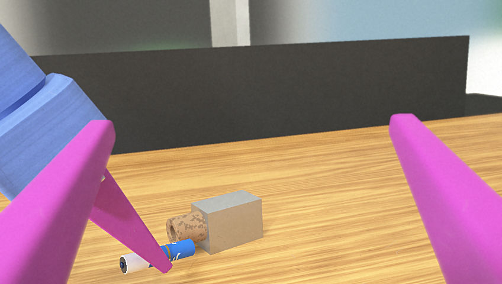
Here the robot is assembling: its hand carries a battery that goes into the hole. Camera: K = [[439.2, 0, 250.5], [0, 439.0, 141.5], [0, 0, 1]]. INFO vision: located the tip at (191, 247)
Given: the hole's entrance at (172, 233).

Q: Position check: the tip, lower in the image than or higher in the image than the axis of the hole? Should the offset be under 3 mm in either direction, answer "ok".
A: Lower
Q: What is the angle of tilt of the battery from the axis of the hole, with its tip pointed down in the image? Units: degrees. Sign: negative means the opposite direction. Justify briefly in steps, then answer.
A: Tip at (191, 247)
30 mm back along its center line: (146, 258)
If it were straight, that would be at (144, 261)
The difference has a component of 2.4 px up in the image
At about 1.75 px/mm, that's 2.4 / 1.75 = 1.4 mm
Its tail end leans asin(1.4 / 30) = 3° that way, so its tip points down in the image
So: 3
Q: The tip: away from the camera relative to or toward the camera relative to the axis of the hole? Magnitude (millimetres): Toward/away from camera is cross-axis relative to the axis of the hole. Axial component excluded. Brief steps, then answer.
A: Tip at (191, 247), hole at (172, 233)
Gap along the axis ≈ 4.1 mm
Pushed straight in, it lands at (197, 245)
Its miss has a component of 21.1 px toward the camera
Scale that way ≈ 0.54 px/mm
Offset = 21.1 / 0.54 = 39.1 mm
So: Toward, 39.1 mm
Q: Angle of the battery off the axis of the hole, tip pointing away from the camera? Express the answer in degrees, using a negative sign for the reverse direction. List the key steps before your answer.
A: If it were straight, the battery would be seen about 69° from end-on
It's seen about 61° from end-on
Its tail end leans 69 - 61 = 8° toward the camera, so its tip points away from the camera
So: 8
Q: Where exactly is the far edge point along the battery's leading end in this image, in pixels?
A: (187, 248)
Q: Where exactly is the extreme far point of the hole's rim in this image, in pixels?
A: (169, 234)
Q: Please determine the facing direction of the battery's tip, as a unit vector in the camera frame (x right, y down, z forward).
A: [0.78, -0.08, 0.62]
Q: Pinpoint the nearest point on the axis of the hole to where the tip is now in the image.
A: (166, 235)
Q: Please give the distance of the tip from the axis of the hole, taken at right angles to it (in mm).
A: 40.6 mm
